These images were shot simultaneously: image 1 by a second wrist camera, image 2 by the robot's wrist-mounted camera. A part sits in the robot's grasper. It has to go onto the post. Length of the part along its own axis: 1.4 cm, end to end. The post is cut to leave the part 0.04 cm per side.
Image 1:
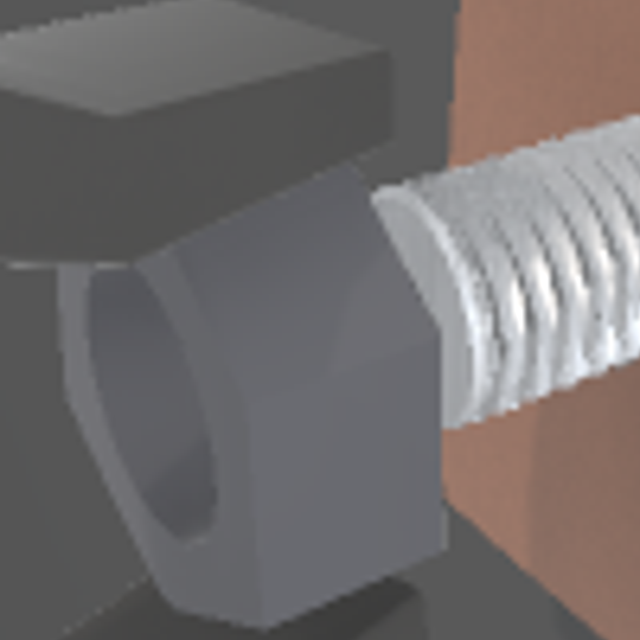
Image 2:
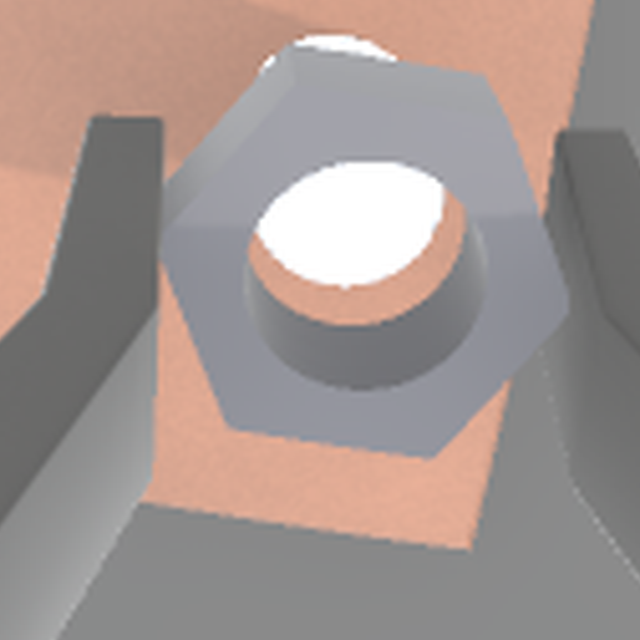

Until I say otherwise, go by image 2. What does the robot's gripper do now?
It's lined up and straight, so slide it straight on.
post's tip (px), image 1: (409, 312)
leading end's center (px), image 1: (331, 338)
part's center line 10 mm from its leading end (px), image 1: (197, 384)
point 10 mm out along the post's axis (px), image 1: (281, 355)
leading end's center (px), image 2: (353, 220)
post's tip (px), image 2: (347, 195)
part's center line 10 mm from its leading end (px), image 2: (362, 261)
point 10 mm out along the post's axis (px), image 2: (355, 233)
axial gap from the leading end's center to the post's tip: 6.3 mm
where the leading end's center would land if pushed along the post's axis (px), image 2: (348, 197)
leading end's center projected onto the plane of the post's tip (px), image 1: (410, 311)
